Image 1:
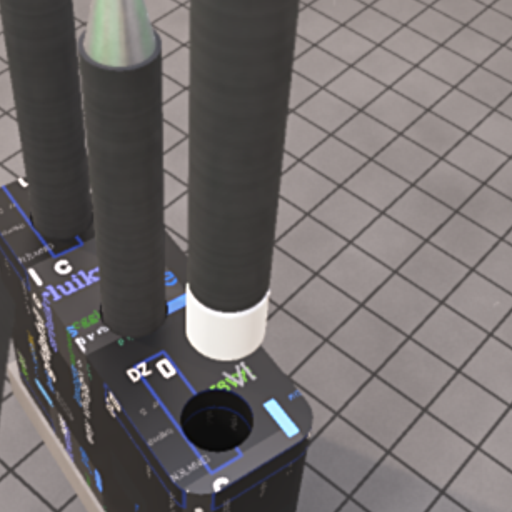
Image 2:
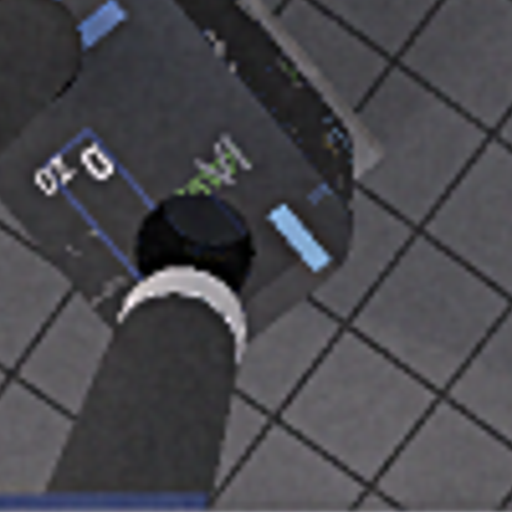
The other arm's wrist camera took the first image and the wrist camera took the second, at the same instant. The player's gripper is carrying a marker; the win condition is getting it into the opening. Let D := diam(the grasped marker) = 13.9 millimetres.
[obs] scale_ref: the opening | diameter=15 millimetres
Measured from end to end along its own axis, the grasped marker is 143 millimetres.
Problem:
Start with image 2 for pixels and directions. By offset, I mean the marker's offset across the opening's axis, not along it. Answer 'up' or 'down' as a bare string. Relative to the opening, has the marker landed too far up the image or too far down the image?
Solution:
down

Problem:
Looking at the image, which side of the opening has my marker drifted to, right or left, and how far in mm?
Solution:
Right, 0.8 mm
